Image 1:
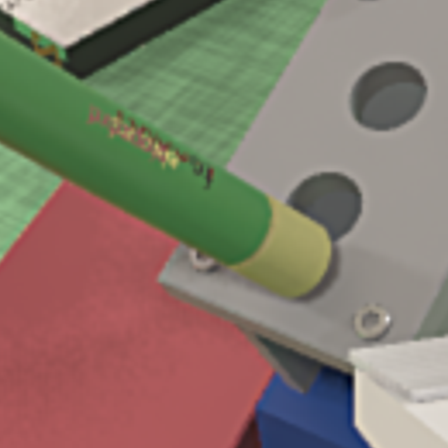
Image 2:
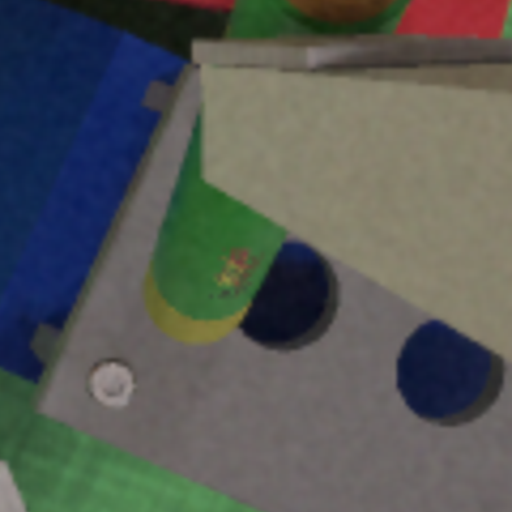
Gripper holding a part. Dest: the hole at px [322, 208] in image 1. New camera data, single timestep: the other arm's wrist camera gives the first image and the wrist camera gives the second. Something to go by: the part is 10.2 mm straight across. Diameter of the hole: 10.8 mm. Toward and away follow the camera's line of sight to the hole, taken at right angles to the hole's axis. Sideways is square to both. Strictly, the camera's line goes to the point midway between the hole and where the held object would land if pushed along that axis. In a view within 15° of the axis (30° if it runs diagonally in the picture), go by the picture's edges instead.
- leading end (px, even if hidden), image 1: (302, 261)
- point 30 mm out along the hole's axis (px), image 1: (241, 86)
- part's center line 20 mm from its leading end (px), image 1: (200, 204)
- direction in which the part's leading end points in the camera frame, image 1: [0.62, 0.47, 0.63]
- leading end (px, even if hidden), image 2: (195, 293)
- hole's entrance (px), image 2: (284, 295)
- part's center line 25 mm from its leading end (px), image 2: (218, 238)
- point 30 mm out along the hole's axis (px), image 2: (350, 335)
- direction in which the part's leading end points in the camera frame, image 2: [-0.02, 0.26, 0.97]
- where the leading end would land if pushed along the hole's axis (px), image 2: (190, 289)
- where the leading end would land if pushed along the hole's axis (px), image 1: (310, 273)
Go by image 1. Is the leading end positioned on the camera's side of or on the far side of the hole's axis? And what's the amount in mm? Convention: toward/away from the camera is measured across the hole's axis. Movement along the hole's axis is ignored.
7.1 mm to the camera's side
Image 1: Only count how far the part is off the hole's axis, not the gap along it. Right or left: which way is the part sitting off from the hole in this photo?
left
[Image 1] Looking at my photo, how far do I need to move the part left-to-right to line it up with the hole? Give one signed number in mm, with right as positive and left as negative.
+6.0 mm
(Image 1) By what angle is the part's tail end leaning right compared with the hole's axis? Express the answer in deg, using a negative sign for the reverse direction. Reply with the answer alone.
-17
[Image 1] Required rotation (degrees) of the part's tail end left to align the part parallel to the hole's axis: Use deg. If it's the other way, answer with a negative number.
-17
